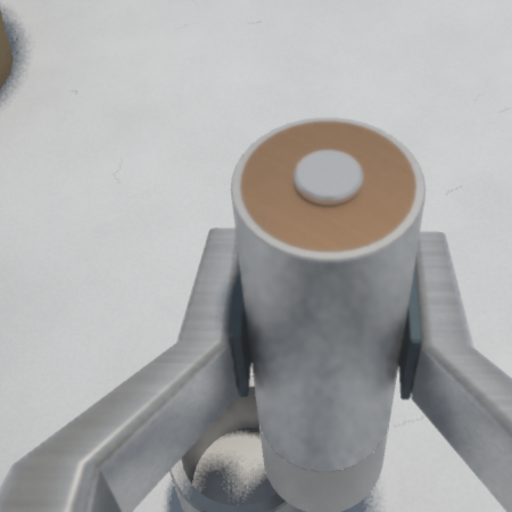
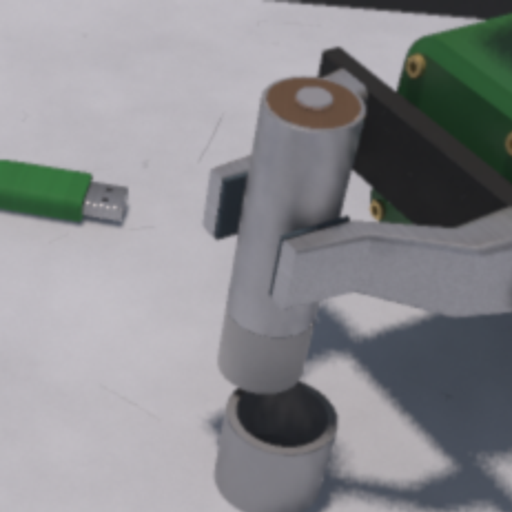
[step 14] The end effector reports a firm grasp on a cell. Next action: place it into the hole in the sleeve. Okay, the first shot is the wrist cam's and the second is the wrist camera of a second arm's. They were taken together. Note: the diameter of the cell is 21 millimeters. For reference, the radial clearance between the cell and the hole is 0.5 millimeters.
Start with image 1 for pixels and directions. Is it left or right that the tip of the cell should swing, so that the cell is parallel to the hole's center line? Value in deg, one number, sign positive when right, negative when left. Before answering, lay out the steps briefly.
Tip at (323, 452)
50 mm back along its center line: (326, 287)
If it were straight, that would be at (326, 287)
The difference has a component of 0.0 px left
At about 7.88 px/mm, that's 0.0 / 7.88 = 0.0 mm
Its top leans asin(0.0 / 50) = 0° that way
Final answer: 0
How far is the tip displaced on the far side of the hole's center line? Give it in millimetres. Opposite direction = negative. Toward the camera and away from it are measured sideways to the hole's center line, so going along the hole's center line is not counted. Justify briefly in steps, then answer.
Image 1: tip at (323, 452), hole at (242, 442)
Image 2: tip at (259, 365), hole at (282, 414)
Let g be the gap along the axis, d the offset away from image 1's camera, and s the offset to the right in image 1
s ≈ 14.1 mm
In image 1 it looks -4.5 mm out along the axis: 0.41 g + 0.91 d - 0.11 s = -4.5
In image 2 it looks 10.4 mm out along the axis: 0.73 g - 0.52 d + 0.44 s = 10.4
Solving: g = 2.6 mm, d = -4.4 mm
Final answer: -4.4
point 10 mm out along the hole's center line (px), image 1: (238, 417)
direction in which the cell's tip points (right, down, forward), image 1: [-0.01, 0.69, 0.73]
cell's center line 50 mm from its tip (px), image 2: (295, 188)
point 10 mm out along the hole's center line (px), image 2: (289, 383)
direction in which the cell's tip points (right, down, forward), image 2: [-0.05, 0.65, 0.76]
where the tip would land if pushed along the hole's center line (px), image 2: (258, 373)
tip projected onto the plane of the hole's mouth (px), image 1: (323, 458)
